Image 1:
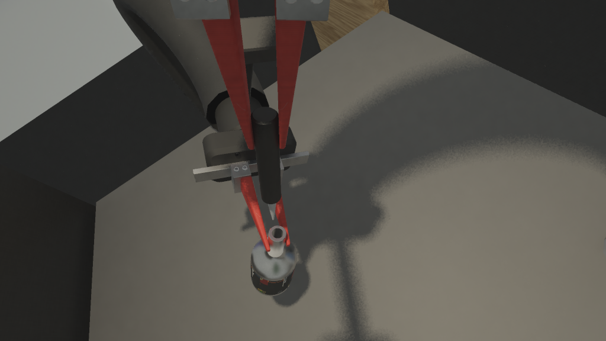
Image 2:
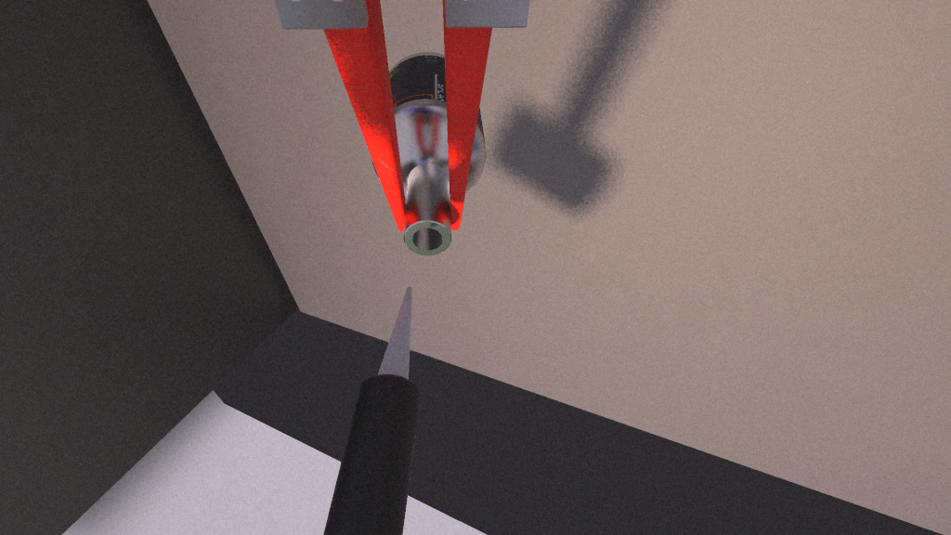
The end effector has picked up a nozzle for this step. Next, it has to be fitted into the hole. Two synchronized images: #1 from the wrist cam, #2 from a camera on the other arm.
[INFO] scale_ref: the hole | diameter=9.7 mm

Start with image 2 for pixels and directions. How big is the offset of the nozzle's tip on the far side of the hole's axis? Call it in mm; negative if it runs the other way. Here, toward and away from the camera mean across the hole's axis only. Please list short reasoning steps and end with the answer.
Image 2: tip at (409, 288), hole at (427, 239)
Image 1: tip at (273, 219), hole at (277, 233)
Let g be the gap along the axis, d the offset away from image 2's camera, and s the offset to the right in image 2
s ≈ -4.8 mm
In image 2 it looks 14.0 mm out along the axis: 0.67 g + 0.74 d + 0.02 s = 14.0
In image 1 it looks 10.4 mm out along the axis: 0.47 g - 0.84 d + 0.27 s = 10.4
Solving: g = 22.5 mm, d = -1.3 mm
Answer: -1.3
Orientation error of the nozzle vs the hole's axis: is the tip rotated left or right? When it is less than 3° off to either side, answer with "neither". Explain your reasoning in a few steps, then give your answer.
Tip at (409, 288)
50 mm back along its center line: (375, 472)
If it were straight, that would be at (399, 473)
The difference has a component of 24.4 px left
At about 5.03 px/mm, that's 24.4 / 5.03 = 4.9 mm
Its tail end leans asin(4.9 / 50) = 6° that way, so its tip points right
Answer: Right
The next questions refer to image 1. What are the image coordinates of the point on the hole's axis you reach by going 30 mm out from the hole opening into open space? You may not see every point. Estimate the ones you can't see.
(280, 214)
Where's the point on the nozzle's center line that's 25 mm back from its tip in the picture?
(271, 201)
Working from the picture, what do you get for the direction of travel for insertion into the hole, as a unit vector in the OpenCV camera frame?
[-0.14, 0.65, 0.75]
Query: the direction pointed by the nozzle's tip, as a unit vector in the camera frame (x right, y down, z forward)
[-0.04, 0.64, 0.77]
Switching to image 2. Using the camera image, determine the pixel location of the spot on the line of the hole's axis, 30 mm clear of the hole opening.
(426, 313)
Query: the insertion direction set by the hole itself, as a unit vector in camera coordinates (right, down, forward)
[-0.06, -0.72, 0.69]
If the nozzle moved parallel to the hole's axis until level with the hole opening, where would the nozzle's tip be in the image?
(412, 235)
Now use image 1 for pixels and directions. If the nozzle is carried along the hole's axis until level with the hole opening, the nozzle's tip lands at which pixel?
(271, 232)
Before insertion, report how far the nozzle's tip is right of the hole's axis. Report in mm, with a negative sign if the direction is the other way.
-5.0
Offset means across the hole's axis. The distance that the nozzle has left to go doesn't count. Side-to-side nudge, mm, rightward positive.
5.0 mm
